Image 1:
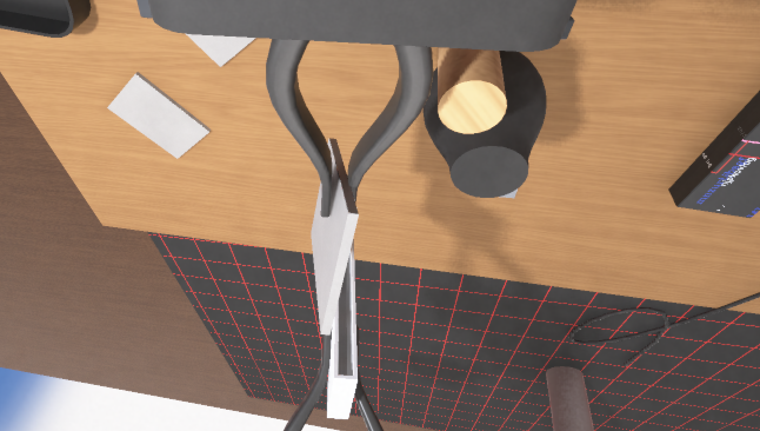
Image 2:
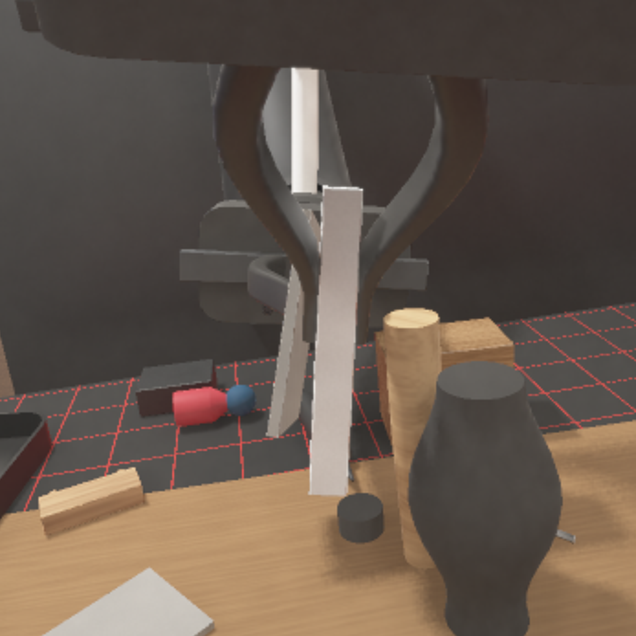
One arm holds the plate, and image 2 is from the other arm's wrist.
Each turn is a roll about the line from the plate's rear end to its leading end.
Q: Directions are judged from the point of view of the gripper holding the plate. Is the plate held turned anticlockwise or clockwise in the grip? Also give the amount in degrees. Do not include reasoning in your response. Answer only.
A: 6° anticlockwise
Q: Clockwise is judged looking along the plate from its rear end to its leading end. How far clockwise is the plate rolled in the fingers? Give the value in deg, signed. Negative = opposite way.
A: -6
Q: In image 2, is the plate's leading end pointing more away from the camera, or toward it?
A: toward
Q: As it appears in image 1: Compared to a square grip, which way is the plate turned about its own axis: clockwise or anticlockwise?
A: anticlockwise
